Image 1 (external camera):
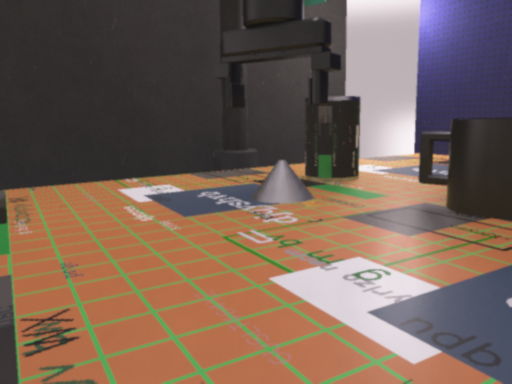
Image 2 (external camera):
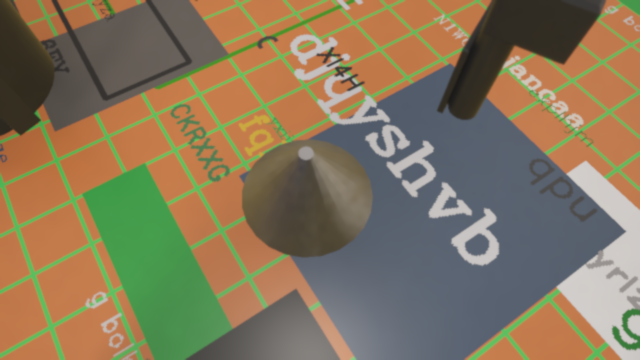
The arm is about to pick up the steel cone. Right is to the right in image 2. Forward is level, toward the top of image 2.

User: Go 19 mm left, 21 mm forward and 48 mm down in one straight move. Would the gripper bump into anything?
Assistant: No
